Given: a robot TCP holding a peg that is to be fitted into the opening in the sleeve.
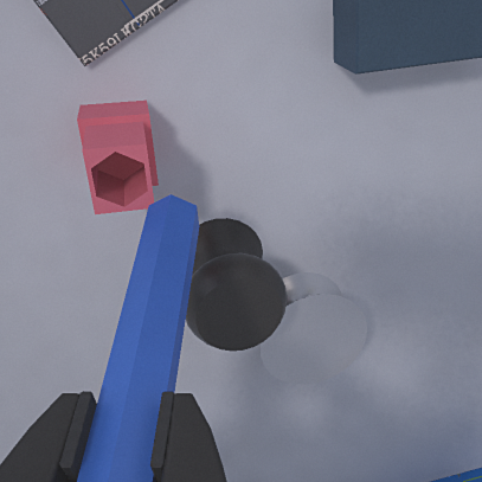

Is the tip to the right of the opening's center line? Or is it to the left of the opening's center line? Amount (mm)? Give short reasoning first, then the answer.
Tip at (174, 216), opening at (120, 180)
Gap along the axis ≈ 2.5 mm
Pushed straight in, it lands at (173, 212)
Its miss has a component of 49.3 px right
Scale that way ≈ 3.91 px/mm
Offset = 49.3 / 3.91 = 12.6 mm
Final answer: Right, 12.6 mm

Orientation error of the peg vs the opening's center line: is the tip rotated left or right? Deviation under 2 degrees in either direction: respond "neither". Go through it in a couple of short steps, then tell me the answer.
Tip at (174, 216)
50 mm back along its center line: (142, 374)
If it were straight, that would be at (197, 326)
The difference has a component of 60.8 px left
At about 5.24 px/mm, that's 60.8 / 5.24 = 11.6 mm
Its tail end leans asin(11.6 / 50) = 13° that way, so its tip points right
Final answer: Right

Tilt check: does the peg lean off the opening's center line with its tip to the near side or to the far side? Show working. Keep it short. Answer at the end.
If it were straight, the peg would be seen about 25° from end-on
It's seen about 40° from end-on
Its tail end leans 40 - 25 = 15° to the far side, so its tip points to the near side
Final answer: Near side

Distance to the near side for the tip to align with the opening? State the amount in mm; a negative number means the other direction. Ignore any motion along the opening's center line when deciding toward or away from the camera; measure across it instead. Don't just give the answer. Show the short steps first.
Tip at (174, 216), opening at (120, 180)
Gap along the axis ≈ 2.5 mm
Pushed straight in, it lands at (173, 212)
Its miss has a component of 37.0 px to the far side
Scale that way ≈ 3.57 px/mm
Offset = 37.0 / 3.57 = 10.4 mm
Final answer: 10.4
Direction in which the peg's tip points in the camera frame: [0.00, -0.70, 0.71]
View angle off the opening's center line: 21 degrees
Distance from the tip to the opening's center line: 16.3 mm
